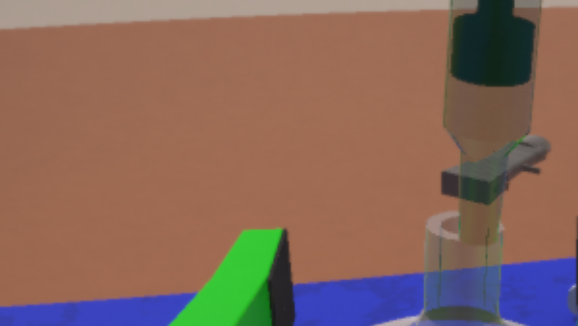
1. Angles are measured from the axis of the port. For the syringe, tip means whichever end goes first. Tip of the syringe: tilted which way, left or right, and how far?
2° to the left

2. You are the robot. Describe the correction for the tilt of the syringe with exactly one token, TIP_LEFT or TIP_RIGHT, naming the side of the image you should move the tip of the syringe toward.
TIP_RIGHT

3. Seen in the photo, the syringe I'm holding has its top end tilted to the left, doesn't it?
No

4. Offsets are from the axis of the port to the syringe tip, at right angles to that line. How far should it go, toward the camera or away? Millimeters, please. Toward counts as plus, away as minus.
-9 mm

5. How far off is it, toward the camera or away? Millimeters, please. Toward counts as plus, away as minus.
+9 mm

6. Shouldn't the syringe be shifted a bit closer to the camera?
No

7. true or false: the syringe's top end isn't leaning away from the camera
true

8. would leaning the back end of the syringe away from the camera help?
yes

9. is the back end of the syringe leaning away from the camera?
no

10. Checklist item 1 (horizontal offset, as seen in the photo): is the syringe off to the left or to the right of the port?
Right
